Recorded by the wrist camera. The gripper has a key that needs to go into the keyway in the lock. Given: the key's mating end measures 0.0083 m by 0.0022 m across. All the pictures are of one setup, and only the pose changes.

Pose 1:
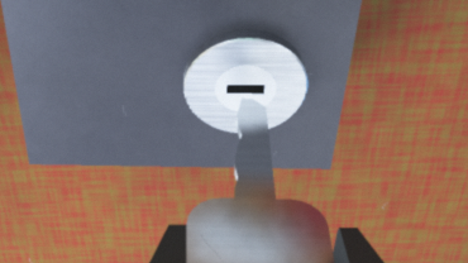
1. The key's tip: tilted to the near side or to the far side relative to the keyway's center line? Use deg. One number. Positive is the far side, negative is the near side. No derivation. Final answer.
0.0
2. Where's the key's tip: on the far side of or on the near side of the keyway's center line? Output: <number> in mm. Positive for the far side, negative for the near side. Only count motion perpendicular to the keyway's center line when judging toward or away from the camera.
0.0
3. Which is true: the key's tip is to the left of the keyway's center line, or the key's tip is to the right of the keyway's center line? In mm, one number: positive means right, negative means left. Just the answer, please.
0.0
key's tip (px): (246, 101)
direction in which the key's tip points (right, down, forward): [0.03, -0.64, 0.77]

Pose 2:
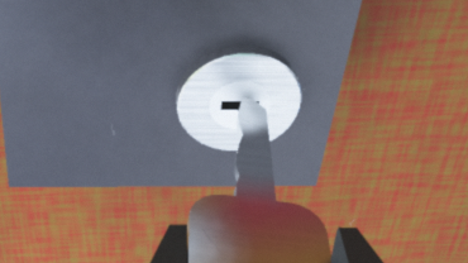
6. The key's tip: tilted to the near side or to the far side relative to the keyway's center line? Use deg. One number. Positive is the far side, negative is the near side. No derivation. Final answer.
-0.6
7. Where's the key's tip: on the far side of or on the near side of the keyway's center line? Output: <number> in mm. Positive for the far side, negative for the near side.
-1.2
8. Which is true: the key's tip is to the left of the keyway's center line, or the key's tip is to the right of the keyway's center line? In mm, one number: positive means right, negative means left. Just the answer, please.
1.7
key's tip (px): (246, 101)
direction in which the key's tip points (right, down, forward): [0.03, -0.64, 0.77]

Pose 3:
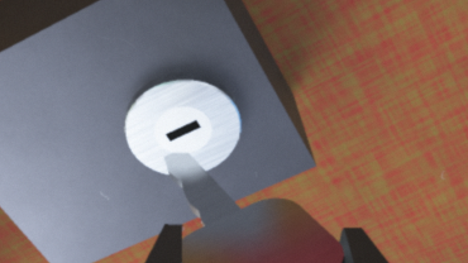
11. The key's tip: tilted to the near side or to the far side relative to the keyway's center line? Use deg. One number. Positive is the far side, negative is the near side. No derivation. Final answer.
9.1
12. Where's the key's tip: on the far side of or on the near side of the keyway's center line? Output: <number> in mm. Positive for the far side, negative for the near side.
-0.3
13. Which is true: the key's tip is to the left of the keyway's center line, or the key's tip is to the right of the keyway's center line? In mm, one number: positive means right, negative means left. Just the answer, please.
-3.9
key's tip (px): (169, 158)
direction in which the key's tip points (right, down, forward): [-0.35, -0.34, 0.87]

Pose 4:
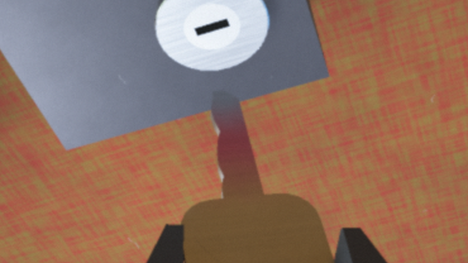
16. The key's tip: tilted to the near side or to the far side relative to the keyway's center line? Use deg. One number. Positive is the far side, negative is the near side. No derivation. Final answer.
-3.2
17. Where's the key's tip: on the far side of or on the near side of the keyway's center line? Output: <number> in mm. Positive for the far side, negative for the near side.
-0.1
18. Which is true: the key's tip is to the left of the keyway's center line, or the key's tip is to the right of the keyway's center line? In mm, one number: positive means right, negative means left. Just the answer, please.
-0.1
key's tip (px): (217, 94)
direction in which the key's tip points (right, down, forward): [-0.11, -0.68, 0.72]

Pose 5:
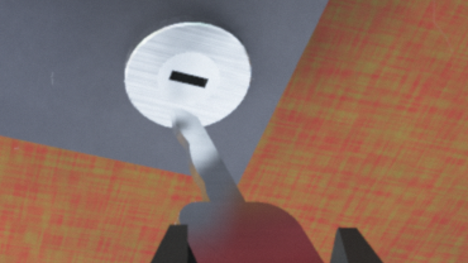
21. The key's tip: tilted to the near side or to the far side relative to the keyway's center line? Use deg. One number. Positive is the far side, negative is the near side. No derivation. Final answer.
-5.9
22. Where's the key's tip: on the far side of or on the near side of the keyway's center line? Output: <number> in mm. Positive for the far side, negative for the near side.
6.3
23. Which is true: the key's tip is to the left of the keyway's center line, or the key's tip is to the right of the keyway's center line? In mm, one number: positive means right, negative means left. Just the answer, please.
-3.9
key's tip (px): (175, 111)
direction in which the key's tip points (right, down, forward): [-0.31, -0.59, 0.74]

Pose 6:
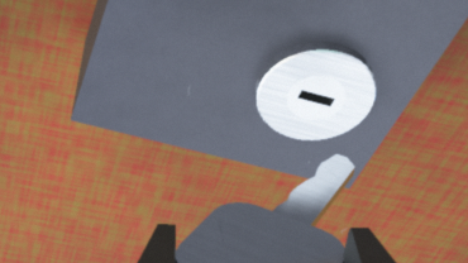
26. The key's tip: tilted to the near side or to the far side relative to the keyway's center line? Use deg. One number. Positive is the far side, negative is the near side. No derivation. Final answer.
23.6
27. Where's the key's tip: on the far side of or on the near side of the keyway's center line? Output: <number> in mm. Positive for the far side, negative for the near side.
4.9
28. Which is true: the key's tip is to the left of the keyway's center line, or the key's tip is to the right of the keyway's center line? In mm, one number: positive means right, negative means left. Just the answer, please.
2.9
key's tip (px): (340, 159)
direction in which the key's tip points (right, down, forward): [0.52, -0.34, 0.78]

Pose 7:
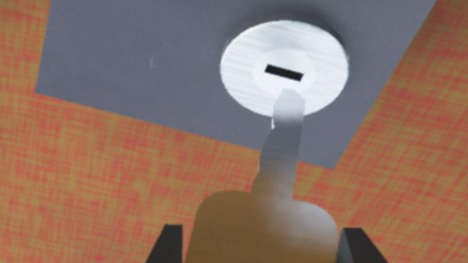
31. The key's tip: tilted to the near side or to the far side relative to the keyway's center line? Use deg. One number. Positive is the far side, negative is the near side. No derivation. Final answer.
-2.3
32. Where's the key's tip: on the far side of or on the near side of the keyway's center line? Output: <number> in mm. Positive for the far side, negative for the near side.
1.9
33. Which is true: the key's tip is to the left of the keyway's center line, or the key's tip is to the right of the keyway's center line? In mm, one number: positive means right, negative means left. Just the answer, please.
0.9
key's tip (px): (288, 91)
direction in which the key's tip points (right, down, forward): [0.23, -0.69, 0.68]

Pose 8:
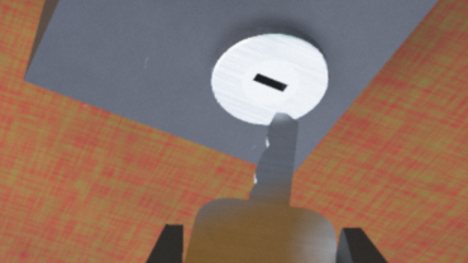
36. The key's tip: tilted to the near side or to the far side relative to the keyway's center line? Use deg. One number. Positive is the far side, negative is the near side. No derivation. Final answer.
6.2
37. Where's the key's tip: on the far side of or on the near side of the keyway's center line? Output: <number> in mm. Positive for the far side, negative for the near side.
-2.0
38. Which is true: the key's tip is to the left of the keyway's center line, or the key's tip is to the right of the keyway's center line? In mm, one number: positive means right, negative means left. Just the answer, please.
1.5
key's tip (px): (281, 116)
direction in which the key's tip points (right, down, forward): [0.21, -0.57, 0.80]
